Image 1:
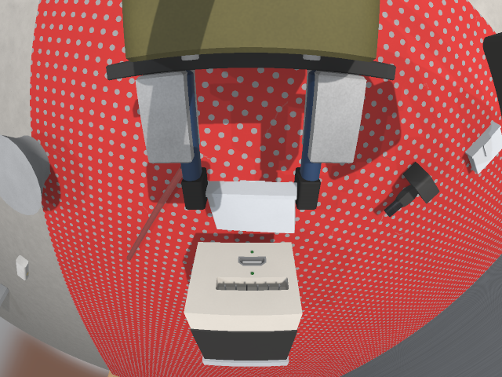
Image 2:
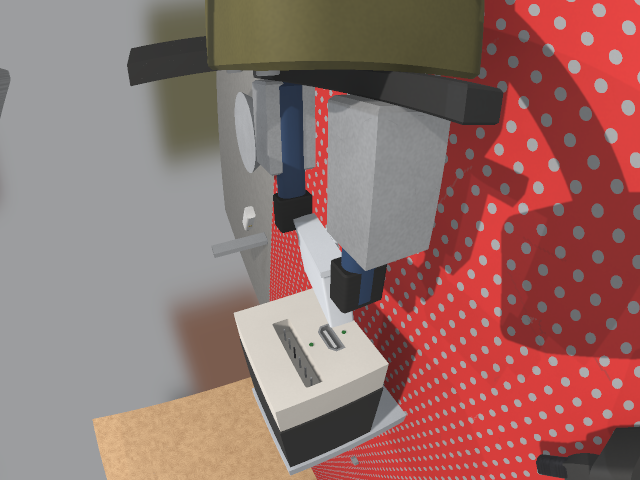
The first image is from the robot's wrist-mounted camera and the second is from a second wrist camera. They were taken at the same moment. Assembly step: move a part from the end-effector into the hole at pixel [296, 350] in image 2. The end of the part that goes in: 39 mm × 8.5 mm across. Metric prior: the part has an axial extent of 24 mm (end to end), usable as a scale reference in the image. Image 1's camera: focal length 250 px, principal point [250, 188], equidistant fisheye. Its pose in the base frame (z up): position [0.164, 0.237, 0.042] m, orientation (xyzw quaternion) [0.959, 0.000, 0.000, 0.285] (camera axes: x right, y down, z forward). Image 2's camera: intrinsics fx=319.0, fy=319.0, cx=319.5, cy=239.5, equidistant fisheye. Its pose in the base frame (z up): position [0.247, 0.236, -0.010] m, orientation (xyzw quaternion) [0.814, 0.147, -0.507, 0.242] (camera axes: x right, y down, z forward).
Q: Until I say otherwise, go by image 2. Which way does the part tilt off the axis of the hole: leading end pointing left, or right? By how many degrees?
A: 7.8° right
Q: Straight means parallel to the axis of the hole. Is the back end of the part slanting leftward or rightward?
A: It slants leftward.
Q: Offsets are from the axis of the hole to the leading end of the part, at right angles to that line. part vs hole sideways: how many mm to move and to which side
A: 13.1 mm, left
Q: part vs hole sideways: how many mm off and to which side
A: 13.1 mm, right
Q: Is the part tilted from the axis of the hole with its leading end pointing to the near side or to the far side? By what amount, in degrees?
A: 3.7° to the near side
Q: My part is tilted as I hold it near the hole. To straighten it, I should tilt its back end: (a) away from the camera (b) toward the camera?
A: b
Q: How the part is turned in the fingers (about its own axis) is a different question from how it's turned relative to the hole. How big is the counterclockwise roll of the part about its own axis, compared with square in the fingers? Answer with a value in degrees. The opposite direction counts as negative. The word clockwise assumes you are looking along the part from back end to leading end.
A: -9.9
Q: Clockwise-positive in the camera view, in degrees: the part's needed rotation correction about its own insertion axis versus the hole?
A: -10.2°
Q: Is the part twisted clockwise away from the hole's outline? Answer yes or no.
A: Yes
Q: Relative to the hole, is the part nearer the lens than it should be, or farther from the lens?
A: Farther
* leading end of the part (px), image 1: [255, 225]
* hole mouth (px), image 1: [252, 283]
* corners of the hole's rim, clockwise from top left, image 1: [217, 276], [287, 276], [289, 289], [215, 289]
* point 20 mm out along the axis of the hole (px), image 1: [252, 260]
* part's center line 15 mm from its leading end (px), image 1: [252, 203]
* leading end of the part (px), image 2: [326, 292]
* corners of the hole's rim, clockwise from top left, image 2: [271, 323], [288, 318], [325, 380], [306, 388]
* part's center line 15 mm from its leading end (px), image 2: [320, 259]
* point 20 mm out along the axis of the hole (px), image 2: [293, 320]
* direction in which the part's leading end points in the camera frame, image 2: [0.15, 0.86, 0.49]
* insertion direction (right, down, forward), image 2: [0.01, 0.84, 0.54]
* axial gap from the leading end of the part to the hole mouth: 30.9 mm
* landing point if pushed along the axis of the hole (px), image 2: [325, 342]
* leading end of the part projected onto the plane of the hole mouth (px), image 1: [255, 265]
